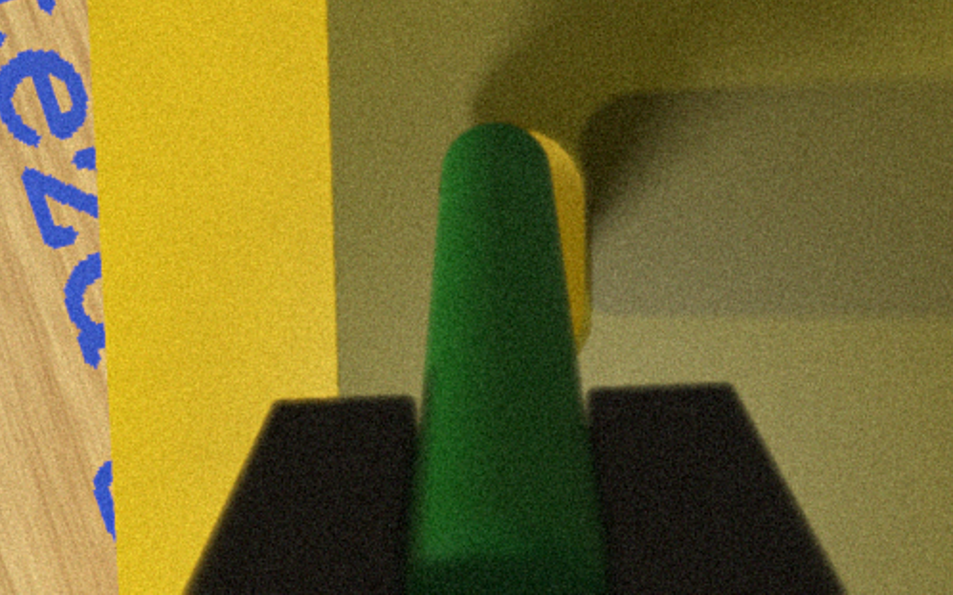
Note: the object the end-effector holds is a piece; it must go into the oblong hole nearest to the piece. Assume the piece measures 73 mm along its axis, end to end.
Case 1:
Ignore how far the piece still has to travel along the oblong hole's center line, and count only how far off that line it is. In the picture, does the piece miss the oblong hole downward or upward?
It misses upward in the picture.
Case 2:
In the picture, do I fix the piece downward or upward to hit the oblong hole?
Fix it downward in the picture.
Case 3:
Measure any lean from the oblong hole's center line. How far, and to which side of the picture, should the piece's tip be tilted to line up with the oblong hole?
11° to the right
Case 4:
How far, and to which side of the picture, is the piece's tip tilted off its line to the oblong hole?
11° to the left
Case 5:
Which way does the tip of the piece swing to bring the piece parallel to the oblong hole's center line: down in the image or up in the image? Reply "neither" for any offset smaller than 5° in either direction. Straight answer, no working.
neither
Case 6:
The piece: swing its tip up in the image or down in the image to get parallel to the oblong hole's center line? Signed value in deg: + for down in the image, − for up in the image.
3
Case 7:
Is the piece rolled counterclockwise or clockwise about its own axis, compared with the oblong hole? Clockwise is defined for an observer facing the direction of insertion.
counterclockwise
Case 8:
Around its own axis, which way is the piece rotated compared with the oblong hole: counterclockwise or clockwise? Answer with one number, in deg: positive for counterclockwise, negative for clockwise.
2
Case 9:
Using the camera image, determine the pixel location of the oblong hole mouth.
(515, 253)
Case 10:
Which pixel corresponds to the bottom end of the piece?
(499, 230)
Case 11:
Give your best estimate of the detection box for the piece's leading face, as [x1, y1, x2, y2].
[449, 128, 548, 329]
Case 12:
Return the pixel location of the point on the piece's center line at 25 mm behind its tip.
(502, 336)
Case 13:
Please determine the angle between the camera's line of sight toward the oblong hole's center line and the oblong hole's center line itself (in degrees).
20
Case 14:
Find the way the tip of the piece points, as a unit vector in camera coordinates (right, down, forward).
[0.05, -0.21, 0.98]
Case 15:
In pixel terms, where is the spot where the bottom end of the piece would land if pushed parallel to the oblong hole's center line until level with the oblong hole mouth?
(511, 212)
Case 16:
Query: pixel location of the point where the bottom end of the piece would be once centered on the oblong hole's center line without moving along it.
(503, 272)
